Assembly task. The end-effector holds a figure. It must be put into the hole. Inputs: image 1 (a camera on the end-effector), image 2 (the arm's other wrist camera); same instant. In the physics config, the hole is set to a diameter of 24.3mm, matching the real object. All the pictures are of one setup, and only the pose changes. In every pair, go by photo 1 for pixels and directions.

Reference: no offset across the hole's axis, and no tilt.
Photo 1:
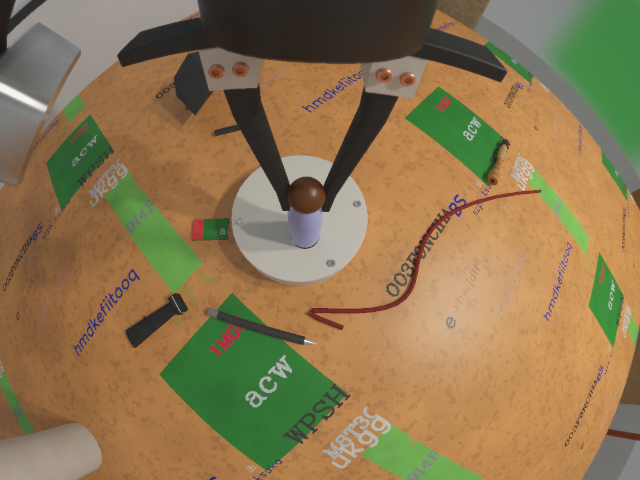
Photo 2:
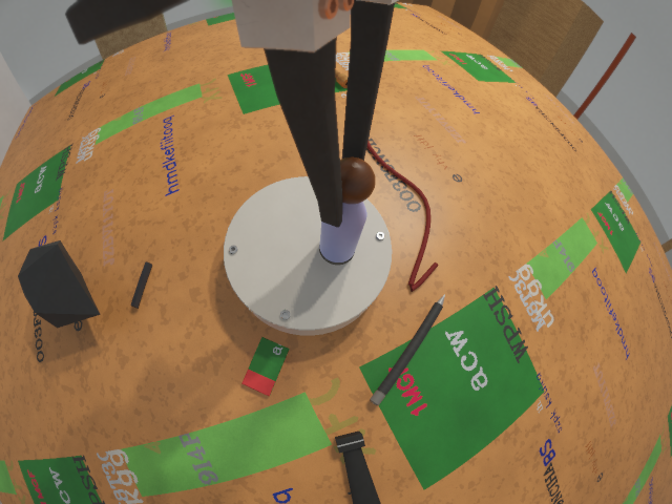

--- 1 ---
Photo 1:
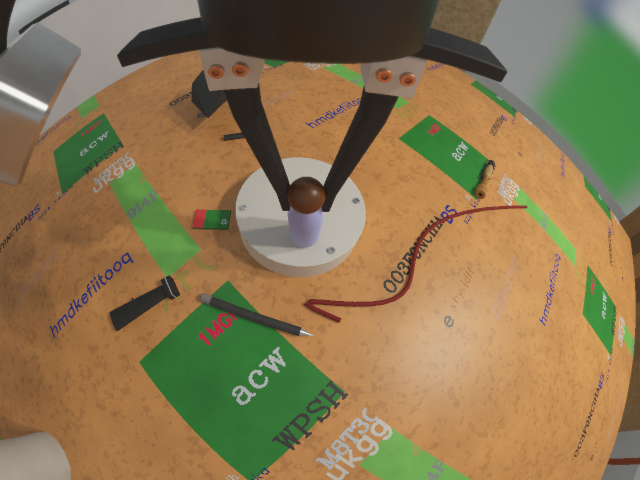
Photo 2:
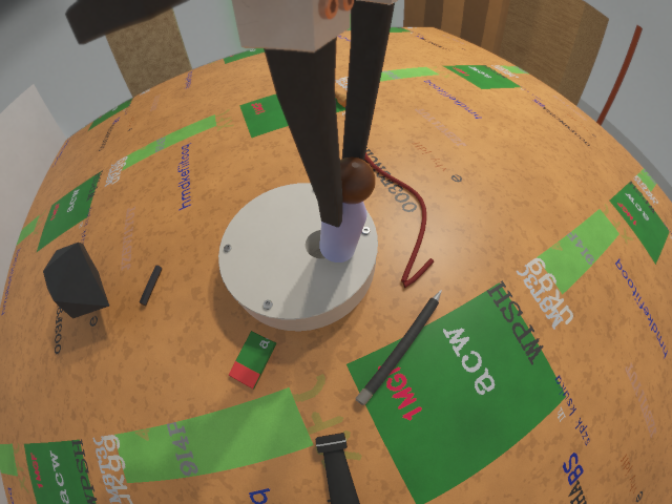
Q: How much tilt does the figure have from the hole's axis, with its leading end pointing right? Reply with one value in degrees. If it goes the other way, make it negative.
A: 2
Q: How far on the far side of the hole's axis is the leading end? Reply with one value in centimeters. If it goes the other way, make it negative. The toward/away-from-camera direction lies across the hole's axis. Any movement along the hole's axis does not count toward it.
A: -1.22
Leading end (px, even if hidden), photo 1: (305, 233)
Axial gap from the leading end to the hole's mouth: 0.52 cm

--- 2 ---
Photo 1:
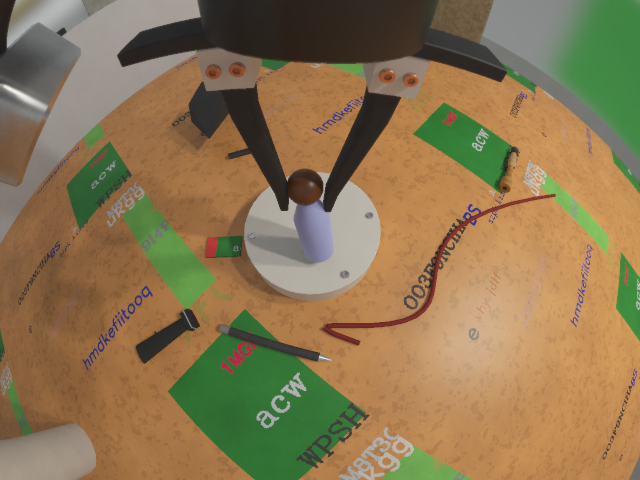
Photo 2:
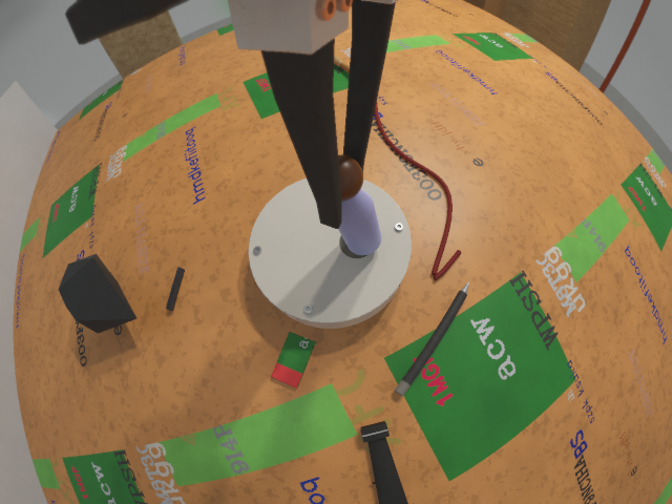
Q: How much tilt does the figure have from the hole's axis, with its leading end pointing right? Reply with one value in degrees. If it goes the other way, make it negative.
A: 5
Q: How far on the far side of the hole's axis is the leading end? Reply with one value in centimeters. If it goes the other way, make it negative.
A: -0.48
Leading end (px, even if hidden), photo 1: (318, 249)
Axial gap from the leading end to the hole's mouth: 0.64 cm

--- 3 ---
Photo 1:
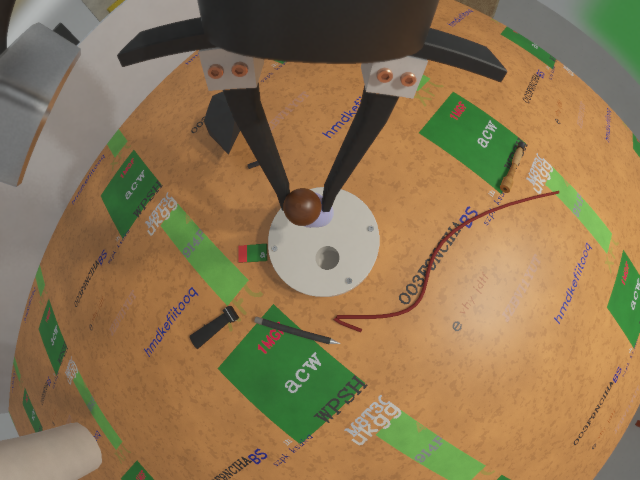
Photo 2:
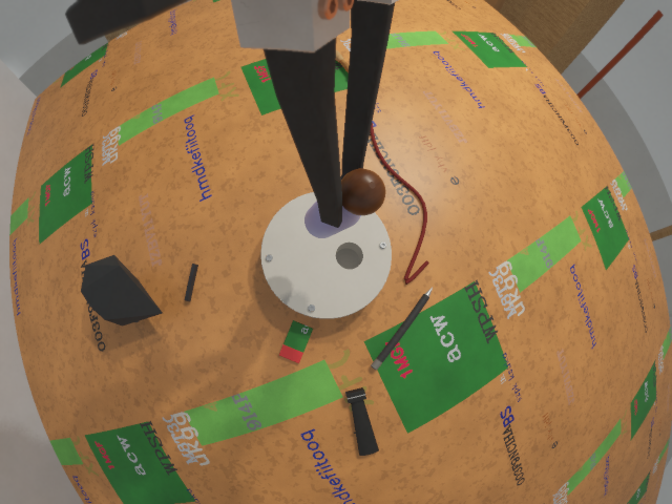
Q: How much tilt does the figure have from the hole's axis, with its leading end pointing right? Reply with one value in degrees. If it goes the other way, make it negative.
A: 0
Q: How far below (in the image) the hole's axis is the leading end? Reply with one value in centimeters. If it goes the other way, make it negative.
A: -2.78
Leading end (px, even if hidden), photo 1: (319, 212)
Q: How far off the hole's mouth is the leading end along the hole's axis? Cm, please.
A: Unclear from this far: about 4.80 to 7.60 cm. A closer look would settle it.

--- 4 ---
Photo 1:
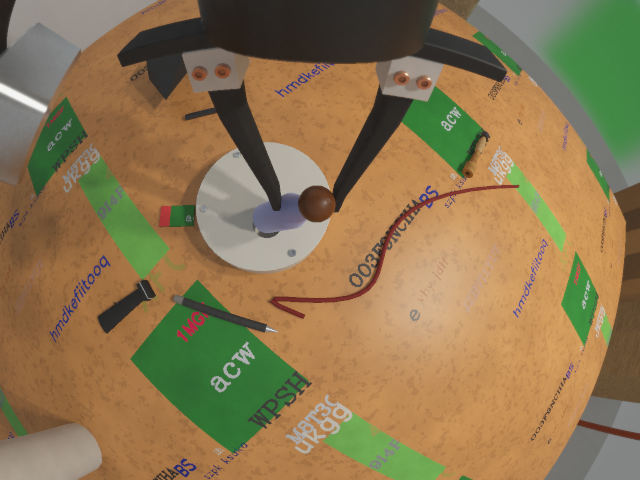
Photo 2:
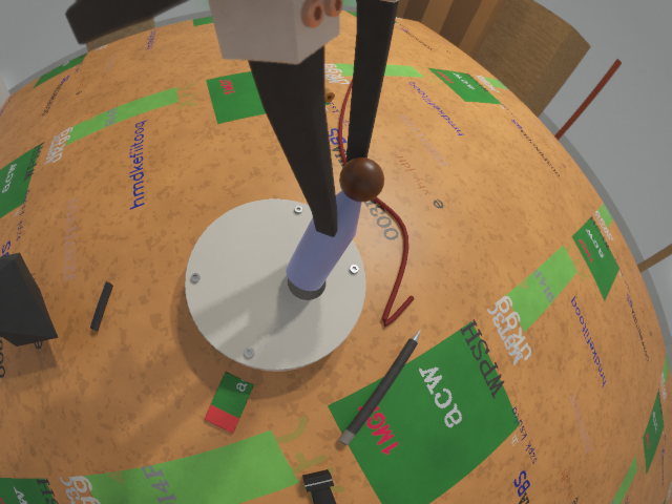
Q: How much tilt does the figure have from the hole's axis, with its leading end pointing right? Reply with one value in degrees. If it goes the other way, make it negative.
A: -26
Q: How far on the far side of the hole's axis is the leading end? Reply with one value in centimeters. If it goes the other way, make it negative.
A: 0.24
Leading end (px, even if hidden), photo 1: (266, 218)
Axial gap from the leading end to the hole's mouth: 0.74 cm

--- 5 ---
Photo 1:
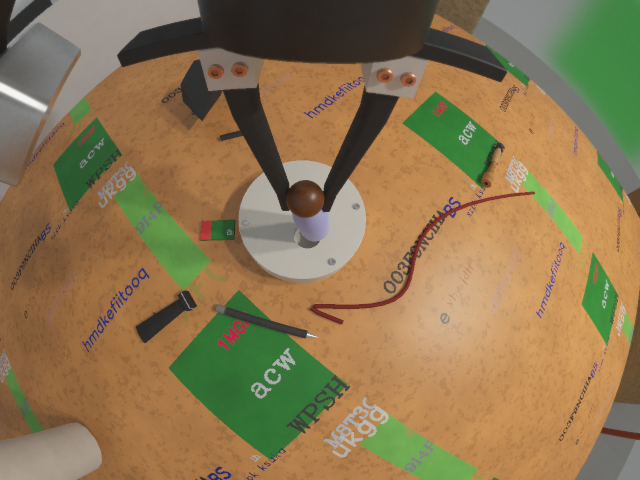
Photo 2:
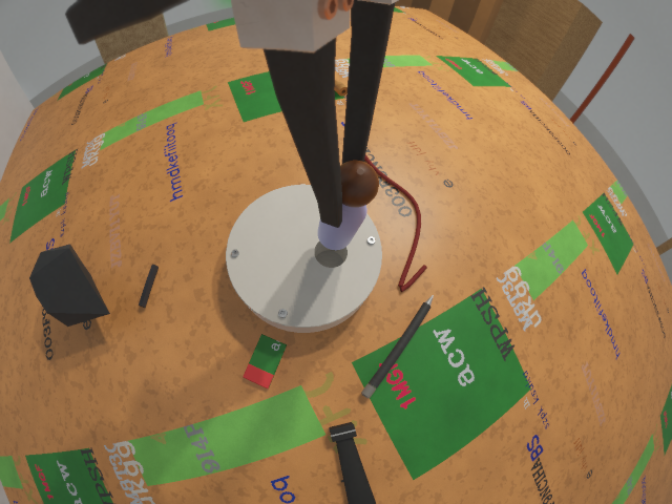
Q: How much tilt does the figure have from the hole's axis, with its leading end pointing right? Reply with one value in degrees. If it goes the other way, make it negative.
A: 7
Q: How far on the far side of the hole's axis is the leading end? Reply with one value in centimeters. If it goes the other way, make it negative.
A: 0.14
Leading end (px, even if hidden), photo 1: (314, 227)
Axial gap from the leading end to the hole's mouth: 1.85 cm
